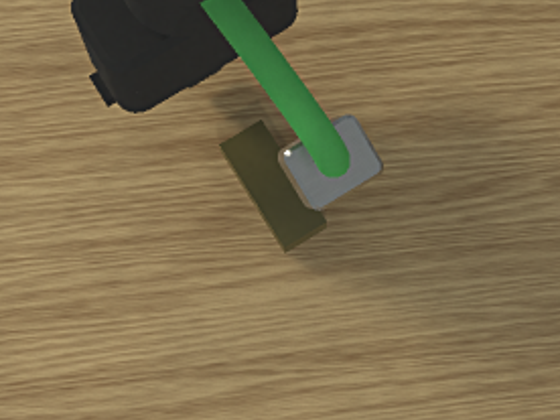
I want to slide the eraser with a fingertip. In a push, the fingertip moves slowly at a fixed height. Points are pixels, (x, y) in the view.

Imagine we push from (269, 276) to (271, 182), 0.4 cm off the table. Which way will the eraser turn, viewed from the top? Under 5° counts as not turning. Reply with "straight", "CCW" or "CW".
CCW
